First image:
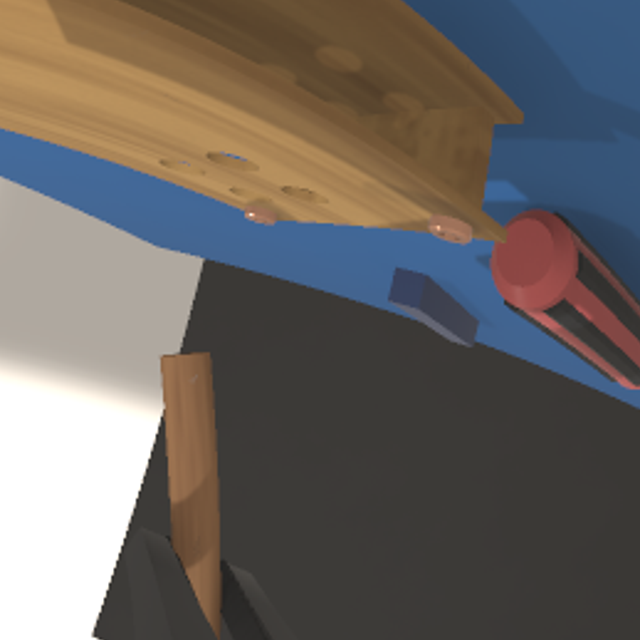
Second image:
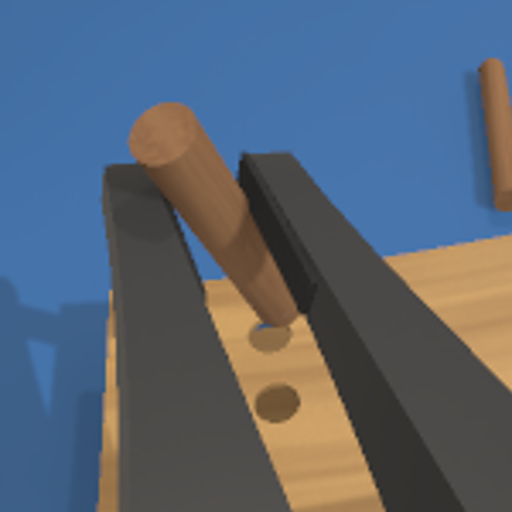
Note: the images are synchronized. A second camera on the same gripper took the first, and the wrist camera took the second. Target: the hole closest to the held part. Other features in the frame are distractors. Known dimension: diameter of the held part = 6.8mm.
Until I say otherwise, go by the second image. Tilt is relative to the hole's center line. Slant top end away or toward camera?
away
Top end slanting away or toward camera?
toward
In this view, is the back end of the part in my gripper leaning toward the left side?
Yes
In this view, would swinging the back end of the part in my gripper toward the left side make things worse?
Yes
